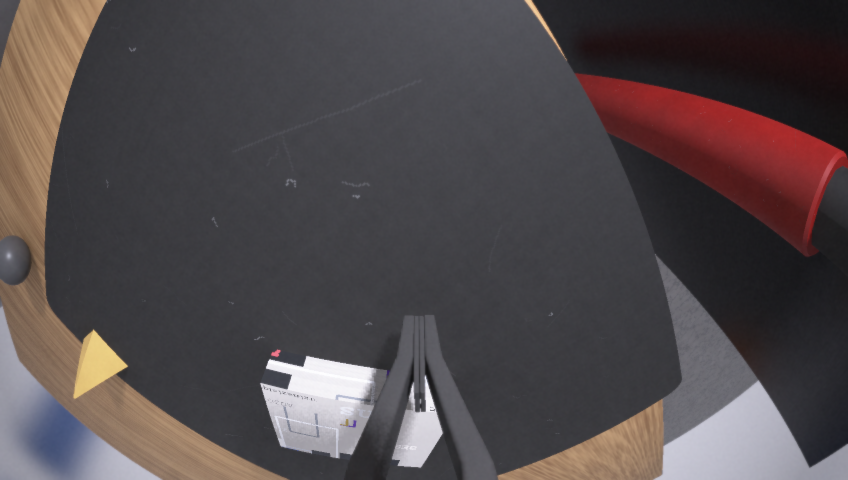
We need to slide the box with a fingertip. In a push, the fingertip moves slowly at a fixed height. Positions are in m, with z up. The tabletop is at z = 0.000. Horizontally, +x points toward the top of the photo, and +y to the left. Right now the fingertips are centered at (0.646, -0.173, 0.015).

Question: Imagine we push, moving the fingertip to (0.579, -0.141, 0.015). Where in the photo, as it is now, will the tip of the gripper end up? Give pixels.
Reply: (365, 405)

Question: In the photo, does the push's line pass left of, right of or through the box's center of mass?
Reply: Through it

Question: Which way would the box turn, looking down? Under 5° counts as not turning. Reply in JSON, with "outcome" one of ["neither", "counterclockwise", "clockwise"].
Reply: {"outcome": "neither"}
